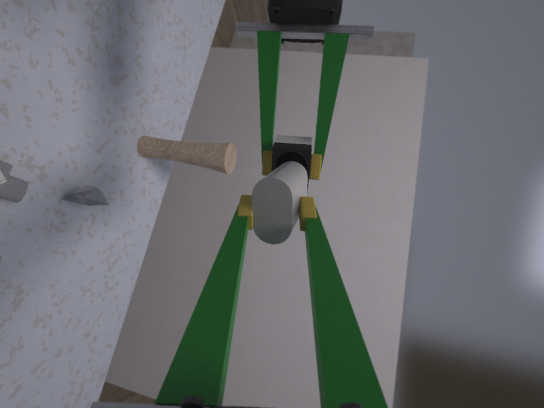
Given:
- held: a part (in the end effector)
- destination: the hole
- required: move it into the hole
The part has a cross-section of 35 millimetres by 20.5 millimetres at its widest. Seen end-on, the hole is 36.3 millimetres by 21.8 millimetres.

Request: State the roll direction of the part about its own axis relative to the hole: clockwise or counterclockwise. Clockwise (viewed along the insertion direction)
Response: counterclockwise
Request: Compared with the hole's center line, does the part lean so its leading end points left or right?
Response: right
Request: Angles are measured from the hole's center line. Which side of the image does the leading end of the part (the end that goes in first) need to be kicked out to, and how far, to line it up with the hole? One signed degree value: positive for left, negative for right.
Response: 10°
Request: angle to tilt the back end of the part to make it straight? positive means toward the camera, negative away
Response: -10°
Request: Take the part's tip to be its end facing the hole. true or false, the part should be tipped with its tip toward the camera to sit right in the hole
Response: true
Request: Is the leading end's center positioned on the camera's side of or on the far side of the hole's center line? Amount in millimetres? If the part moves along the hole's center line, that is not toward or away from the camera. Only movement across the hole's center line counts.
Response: far side, 1.2 mm
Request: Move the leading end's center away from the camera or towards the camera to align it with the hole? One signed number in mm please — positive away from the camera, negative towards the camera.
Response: -1.2
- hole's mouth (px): [290, 177]
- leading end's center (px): [291, 188]
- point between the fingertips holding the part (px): [277, 203]
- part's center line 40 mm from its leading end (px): [275, 207]
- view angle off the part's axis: 19 deg
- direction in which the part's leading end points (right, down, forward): [0.27, -0.30, 0.92]
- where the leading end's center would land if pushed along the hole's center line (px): [292, 179]
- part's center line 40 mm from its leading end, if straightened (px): [286, 221]
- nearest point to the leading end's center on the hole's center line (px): [288, 185]
